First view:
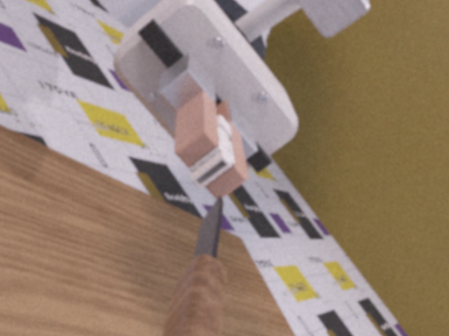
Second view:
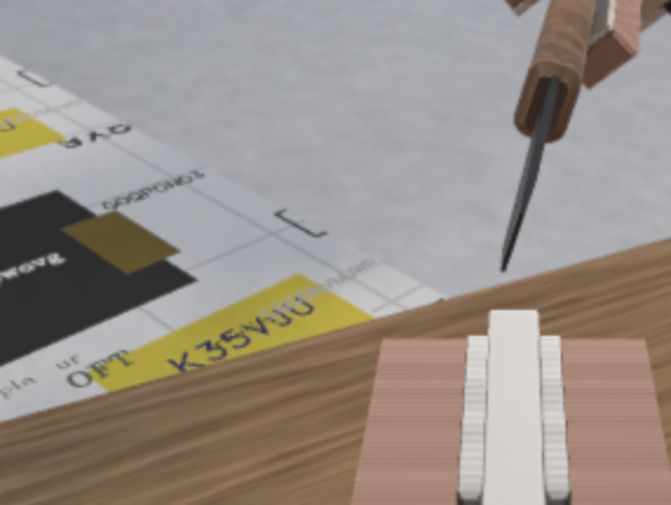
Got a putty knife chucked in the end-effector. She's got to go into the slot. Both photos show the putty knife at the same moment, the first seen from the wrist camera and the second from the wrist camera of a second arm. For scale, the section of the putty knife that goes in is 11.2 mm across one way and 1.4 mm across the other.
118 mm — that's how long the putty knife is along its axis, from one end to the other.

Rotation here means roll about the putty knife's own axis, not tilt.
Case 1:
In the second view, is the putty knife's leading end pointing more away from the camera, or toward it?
Toward

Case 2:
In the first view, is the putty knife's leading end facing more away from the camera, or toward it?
Away

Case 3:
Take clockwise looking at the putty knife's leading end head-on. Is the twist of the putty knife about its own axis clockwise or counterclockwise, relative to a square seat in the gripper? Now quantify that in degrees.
31 degrees counterclockwise
